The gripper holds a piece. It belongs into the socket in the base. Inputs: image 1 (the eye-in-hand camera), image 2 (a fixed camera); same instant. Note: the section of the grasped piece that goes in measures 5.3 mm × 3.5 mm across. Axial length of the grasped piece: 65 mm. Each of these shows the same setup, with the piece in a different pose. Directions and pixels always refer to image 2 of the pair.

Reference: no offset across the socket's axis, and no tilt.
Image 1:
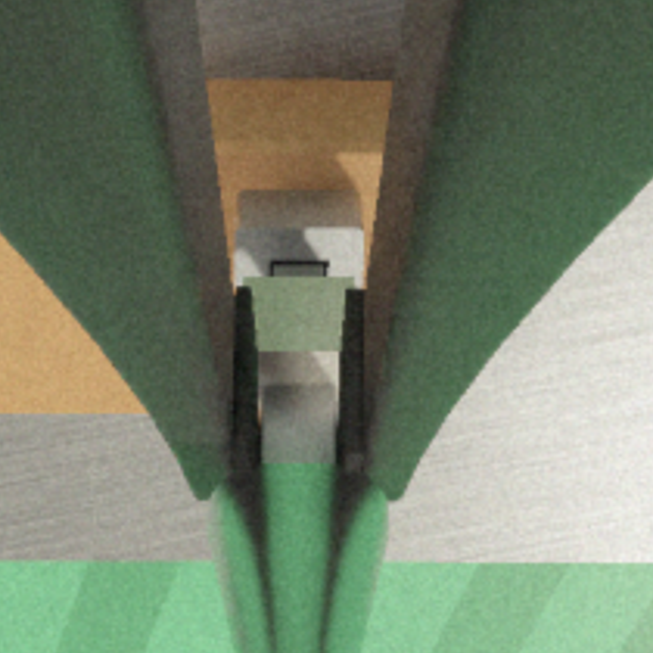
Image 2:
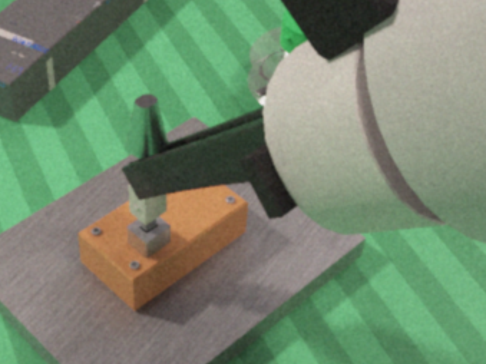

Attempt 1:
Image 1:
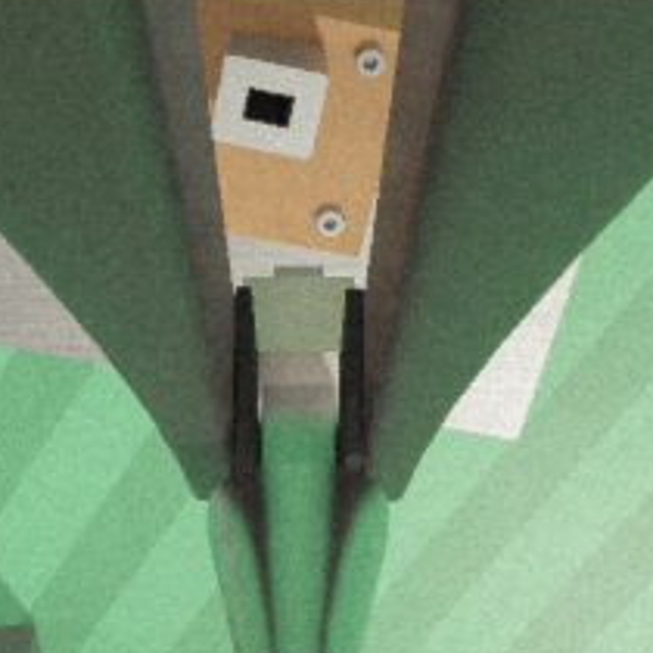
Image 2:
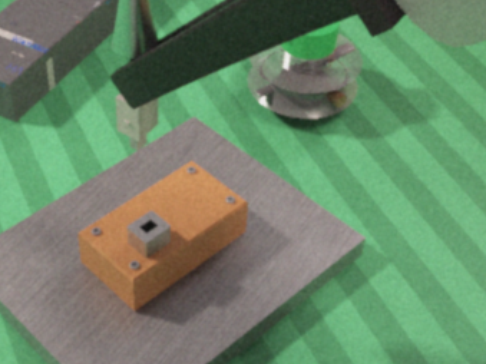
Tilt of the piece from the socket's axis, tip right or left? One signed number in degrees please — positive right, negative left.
0
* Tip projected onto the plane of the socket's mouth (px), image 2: (141, 231)
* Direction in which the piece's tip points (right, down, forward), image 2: [0.01, 0.69, 0.72]
